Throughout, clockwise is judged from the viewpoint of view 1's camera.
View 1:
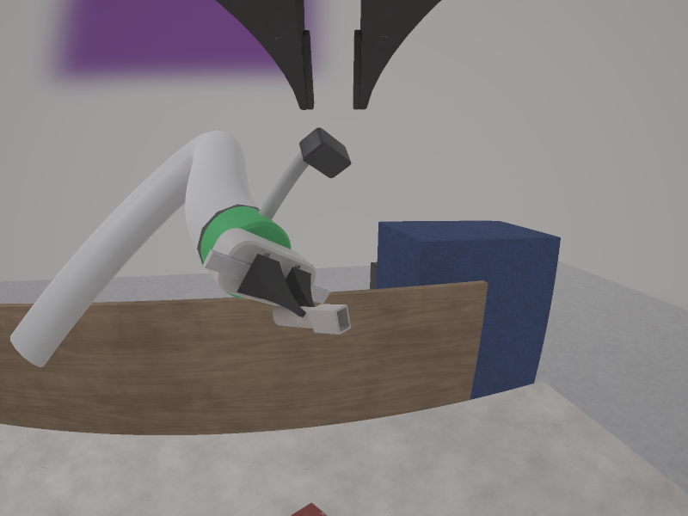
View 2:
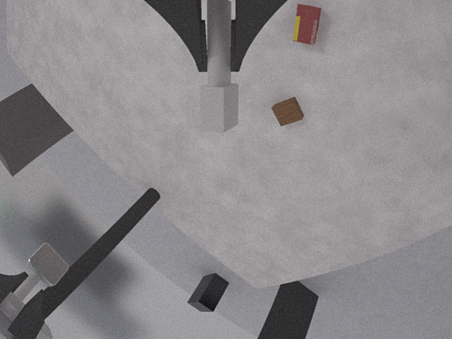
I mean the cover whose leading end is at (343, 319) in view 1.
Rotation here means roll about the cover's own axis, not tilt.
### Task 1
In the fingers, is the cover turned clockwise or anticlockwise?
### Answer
Anticlockwise

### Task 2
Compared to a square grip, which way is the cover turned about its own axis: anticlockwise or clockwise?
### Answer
Anticlockwise
